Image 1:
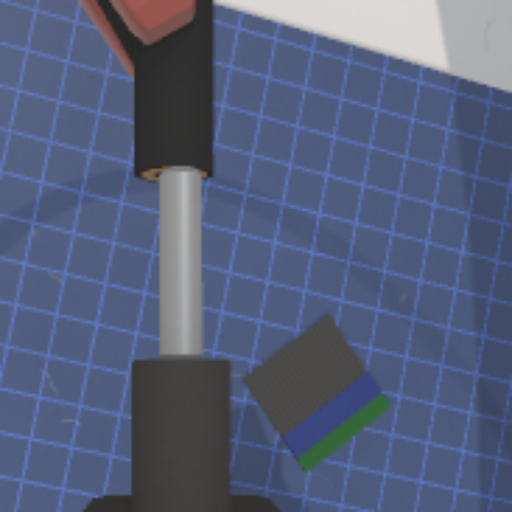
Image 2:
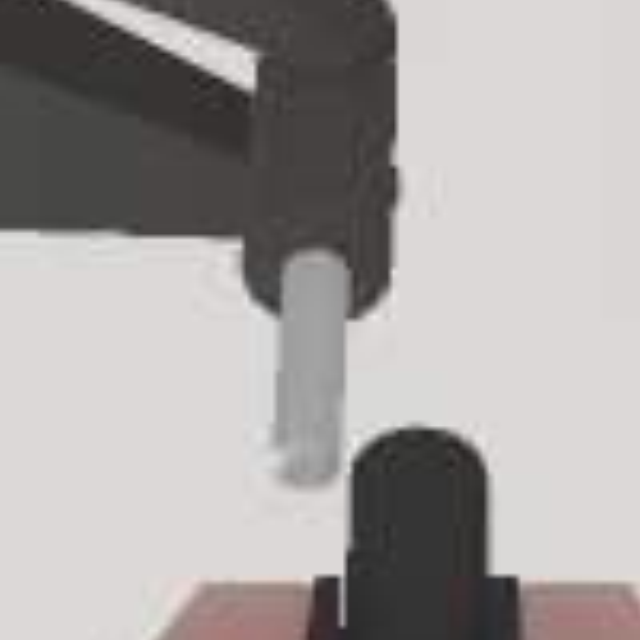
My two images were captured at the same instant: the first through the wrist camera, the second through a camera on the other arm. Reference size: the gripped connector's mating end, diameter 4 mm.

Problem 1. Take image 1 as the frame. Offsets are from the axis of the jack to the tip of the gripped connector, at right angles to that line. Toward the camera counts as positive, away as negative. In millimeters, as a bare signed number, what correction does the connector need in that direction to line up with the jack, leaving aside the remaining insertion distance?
-6
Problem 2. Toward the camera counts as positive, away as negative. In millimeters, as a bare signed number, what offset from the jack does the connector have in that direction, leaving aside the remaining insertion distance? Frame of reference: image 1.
6
